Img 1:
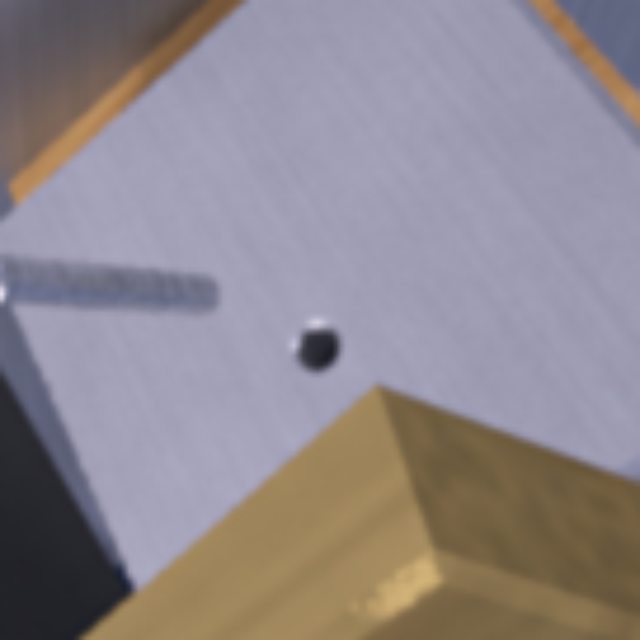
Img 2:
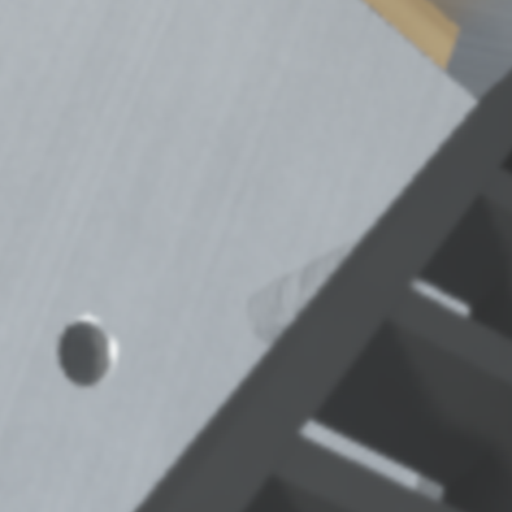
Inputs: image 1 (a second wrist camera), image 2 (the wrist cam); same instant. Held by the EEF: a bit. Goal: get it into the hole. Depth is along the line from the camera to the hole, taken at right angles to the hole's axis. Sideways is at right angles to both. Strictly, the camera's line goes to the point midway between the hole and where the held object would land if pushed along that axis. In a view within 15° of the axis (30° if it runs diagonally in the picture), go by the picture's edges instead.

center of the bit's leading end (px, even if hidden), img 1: (206,296)
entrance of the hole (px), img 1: (316,347)
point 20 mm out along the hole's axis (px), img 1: (221,306)
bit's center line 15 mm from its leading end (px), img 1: (91,286)
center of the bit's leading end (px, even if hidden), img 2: (271,317)
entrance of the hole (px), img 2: (87,352)
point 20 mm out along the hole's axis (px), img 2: (248,330)
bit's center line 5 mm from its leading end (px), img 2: (303,301)
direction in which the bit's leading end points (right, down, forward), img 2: [-0.62, 0.26, 0.74]
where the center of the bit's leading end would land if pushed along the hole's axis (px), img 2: (90,344)
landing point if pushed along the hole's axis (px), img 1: (313,342)
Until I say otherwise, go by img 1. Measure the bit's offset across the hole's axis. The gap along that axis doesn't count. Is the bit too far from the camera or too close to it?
Too far from the camera, by 0.7 mm.
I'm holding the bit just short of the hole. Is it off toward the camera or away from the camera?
It's off away from the camera.
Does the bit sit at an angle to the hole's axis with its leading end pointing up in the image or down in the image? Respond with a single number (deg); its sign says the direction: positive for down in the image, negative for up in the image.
-13
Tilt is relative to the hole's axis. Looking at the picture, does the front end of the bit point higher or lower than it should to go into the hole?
higher
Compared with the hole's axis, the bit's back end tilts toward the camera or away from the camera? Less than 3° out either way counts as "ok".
away
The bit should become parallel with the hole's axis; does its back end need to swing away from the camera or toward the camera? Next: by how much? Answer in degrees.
8° toward
